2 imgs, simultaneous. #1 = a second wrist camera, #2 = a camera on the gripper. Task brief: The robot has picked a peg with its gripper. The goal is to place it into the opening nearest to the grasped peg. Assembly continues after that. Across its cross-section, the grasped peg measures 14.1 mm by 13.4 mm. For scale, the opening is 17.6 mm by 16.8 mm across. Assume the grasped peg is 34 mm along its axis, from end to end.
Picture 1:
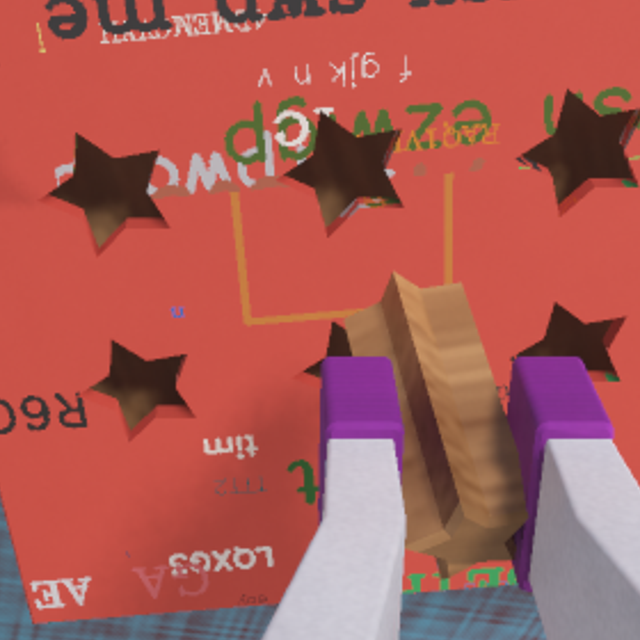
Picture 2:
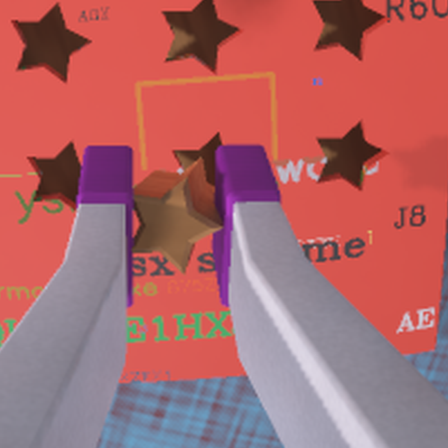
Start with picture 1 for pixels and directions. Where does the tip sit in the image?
(404, 308)

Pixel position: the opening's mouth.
(346, 174)

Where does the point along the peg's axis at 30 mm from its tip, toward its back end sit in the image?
(464, 515)

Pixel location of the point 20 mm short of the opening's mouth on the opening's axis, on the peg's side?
(359, 241)

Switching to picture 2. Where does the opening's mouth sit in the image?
(207, 170)

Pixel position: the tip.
(188, 194)

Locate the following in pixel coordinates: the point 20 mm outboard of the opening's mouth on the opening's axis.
(213, 210)

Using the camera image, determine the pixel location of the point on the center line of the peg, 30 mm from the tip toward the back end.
(171, 222)

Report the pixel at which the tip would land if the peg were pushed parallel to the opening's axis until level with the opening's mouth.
(184, 144)

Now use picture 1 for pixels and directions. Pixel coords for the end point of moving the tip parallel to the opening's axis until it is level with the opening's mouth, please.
(382, 216)

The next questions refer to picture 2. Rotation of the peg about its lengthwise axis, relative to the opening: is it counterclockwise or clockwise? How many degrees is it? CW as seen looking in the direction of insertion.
clockwise, 5 degrees

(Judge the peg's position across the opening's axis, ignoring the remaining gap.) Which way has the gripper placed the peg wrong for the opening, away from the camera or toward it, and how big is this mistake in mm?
Toward the camera, 6.6 mm.

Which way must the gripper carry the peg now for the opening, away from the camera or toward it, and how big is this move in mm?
Away from the camera, 6.6 mm.

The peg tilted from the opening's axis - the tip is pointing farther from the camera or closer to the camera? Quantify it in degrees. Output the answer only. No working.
farther, 18 degrees

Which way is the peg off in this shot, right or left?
It's off to the left.

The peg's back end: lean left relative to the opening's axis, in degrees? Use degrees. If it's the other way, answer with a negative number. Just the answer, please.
+4

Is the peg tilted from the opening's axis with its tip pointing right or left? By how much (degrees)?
right, 4 degrees

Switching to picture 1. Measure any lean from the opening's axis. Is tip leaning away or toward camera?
toward

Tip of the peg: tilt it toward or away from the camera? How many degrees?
Away, 18°
